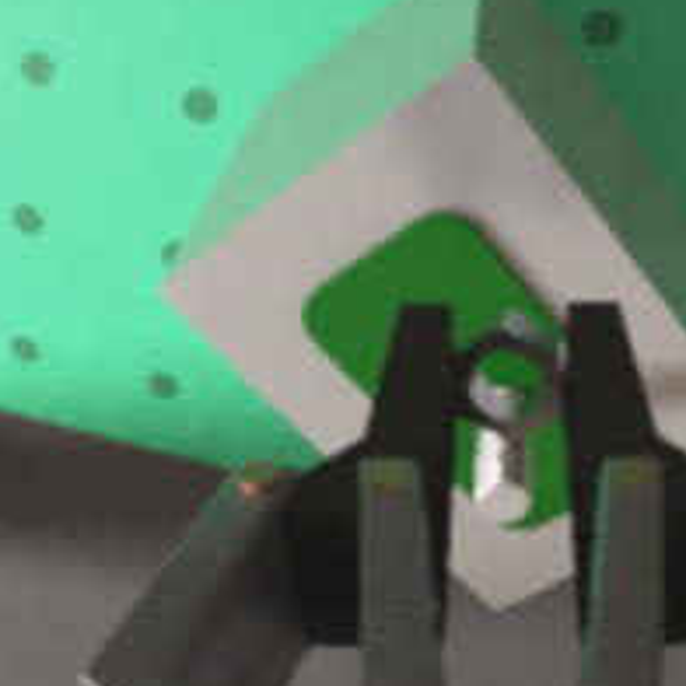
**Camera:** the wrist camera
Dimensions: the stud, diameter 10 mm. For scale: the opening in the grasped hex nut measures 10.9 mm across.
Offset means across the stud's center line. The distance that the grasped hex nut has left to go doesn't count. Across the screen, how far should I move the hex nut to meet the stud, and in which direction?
2.0 mm to the left

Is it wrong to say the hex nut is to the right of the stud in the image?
No

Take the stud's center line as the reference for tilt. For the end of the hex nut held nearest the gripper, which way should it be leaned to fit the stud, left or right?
right

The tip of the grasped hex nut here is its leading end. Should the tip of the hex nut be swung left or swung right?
It should be swung left.

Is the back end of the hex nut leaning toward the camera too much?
Yes

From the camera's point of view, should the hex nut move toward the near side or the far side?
Toward the far side.

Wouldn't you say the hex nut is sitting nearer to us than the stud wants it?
Yes

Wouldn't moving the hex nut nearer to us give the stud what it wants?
No
